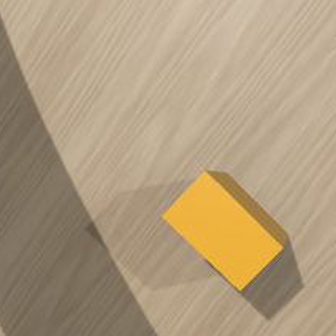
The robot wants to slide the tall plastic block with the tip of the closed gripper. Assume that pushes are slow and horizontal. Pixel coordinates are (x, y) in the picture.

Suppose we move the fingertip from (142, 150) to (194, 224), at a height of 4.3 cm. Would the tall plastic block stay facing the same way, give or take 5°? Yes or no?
No
